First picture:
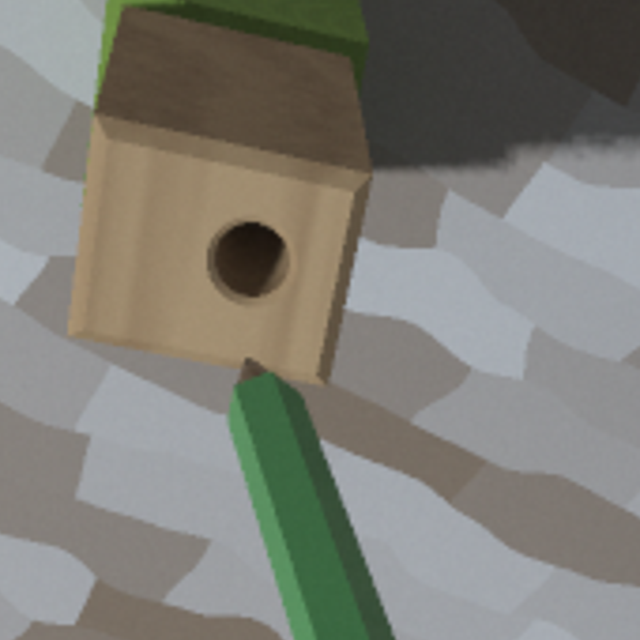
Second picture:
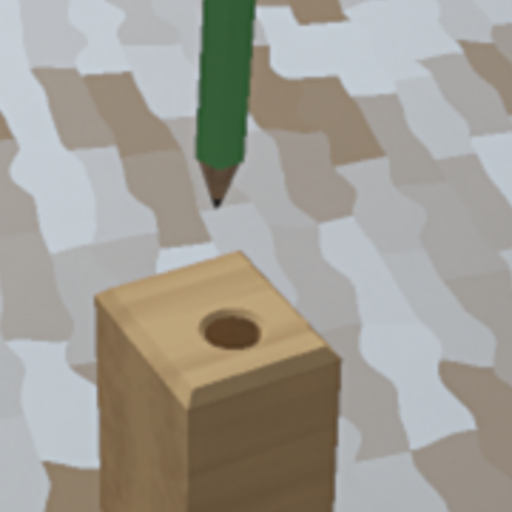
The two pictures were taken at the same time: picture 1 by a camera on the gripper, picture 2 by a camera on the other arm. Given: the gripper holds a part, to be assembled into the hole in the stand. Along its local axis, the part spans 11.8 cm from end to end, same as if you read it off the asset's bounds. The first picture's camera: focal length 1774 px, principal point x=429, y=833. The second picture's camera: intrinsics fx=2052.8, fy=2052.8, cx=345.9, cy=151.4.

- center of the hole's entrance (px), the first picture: x=252, y=262
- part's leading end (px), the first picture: x=248, y=361
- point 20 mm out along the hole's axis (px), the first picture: x=252, y=324
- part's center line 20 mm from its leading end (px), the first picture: x=279, y=450
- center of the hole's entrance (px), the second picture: x=233, y=328
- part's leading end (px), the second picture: x=216, y=207
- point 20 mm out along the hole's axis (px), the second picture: x=234, y=217
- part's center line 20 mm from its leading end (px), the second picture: x=223, y=100
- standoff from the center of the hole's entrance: 22.7 mm
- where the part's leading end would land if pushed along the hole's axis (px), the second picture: x=215, y=334
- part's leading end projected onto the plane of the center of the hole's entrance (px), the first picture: x=248, y=288
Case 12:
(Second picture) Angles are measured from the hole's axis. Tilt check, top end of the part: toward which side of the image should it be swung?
Left
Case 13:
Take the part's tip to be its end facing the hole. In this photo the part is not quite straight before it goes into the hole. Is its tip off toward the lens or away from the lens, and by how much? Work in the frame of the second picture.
Away from the lens, 9.2°
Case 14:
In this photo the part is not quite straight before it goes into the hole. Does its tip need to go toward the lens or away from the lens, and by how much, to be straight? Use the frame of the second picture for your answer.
Toward the lens, 9.2°
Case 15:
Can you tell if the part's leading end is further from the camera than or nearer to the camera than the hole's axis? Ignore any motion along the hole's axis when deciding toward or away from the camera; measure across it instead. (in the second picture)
nearer
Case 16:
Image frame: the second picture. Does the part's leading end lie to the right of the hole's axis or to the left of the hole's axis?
left
